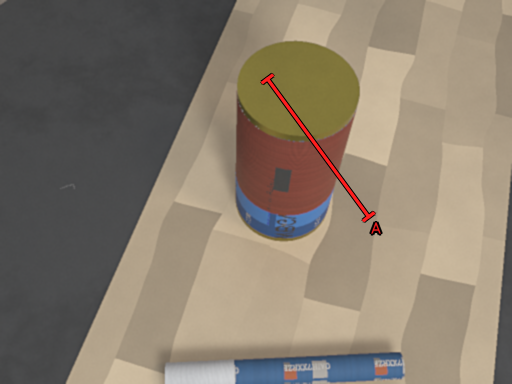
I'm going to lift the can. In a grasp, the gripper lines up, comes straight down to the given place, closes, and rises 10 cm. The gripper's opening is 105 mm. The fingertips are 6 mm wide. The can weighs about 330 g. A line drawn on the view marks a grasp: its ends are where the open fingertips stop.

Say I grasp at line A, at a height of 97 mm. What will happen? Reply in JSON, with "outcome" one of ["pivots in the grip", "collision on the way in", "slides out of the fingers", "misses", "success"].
{"outcome": "collision on the way in"}
